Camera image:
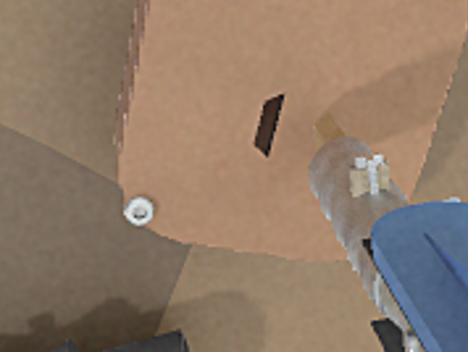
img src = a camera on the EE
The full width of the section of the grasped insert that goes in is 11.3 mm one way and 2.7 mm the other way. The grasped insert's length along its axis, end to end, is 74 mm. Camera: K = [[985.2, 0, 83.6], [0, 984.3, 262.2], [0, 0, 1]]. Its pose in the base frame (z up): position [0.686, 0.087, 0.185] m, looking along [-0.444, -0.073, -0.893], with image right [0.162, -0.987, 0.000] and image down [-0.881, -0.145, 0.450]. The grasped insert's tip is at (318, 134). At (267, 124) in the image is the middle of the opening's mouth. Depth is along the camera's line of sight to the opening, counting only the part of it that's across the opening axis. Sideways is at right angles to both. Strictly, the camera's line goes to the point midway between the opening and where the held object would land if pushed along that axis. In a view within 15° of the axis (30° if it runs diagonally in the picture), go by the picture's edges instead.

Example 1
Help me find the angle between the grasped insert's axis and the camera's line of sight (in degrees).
23

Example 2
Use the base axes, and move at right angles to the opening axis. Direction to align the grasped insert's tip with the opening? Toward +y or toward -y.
+y

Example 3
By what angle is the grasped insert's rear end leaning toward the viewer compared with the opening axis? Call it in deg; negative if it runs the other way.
0

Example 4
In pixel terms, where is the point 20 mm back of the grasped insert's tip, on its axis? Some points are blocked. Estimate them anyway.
(345, 177)

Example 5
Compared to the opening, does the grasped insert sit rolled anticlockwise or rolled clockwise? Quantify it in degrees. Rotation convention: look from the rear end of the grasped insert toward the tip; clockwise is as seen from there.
22 deg anticlockwise

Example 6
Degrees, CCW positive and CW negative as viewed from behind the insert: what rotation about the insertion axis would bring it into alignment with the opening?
-22°

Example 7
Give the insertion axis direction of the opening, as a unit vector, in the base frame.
[0.00, 0.00, -1.00]

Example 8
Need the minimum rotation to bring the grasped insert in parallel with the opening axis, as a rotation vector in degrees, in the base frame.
[0, 0, 0]

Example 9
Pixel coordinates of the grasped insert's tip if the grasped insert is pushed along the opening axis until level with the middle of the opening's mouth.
(317, 133)

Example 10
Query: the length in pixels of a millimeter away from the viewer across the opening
5.3

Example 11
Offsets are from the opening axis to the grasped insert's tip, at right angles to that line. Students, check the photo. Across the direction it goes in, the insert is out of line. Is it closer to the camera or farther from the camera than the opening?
Farther

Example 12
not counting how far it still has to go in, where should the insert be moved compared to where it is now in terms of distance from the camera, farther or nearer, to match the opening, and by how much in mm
nearer, 6 mm

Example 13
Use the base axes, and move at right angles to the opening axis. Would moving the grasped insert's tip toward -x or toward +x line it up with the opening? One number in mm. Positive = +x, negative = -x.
0

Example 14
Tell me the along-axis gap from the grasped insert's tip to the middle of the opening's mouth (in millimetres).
0
